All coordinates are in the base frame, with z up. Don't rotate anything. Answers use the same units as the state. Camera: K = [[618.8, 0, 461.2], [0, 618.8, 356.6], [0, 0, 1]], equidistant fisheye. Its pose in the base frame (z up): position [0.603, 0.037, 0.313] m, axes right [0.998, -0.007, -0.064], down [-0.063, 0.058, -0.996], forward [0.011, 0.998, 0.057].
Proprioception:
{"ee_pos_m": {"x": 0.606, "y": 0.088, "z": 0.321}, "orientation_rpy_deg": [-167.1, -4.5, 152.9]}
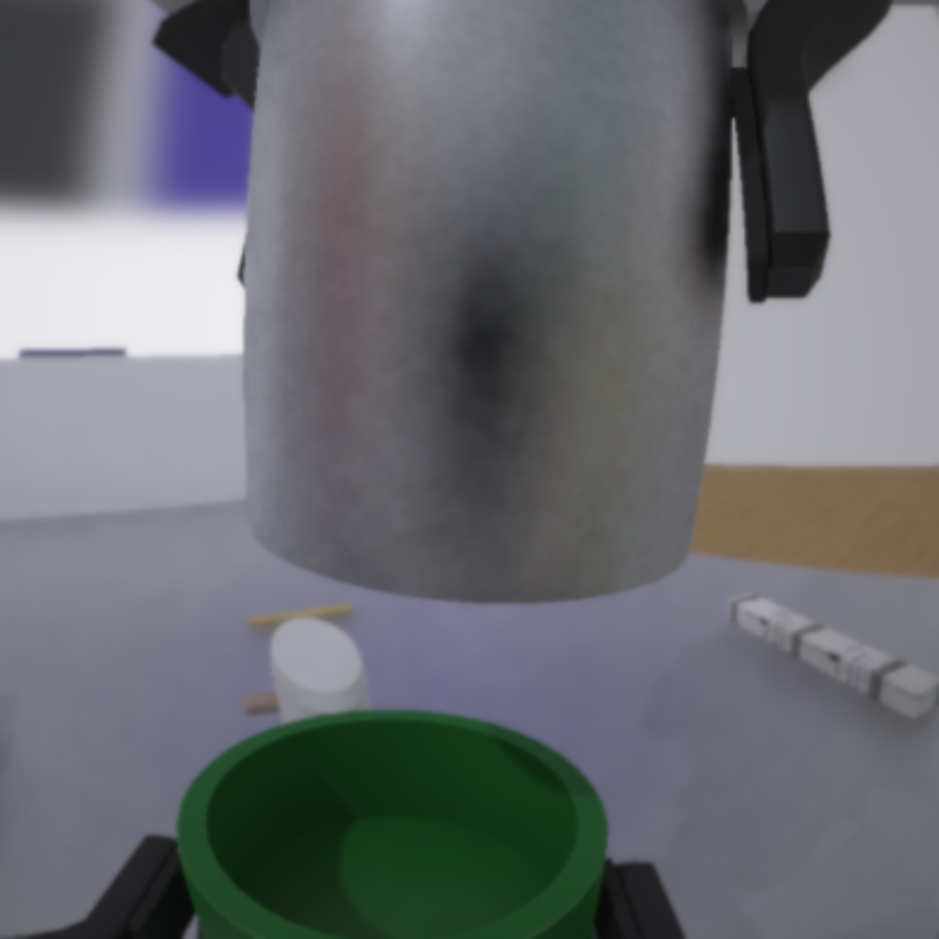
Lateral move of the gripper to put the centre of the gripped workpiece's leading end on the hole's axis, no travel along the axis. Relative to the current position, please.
{"x": -0.008, "y": 0.003, "z": 0.001}
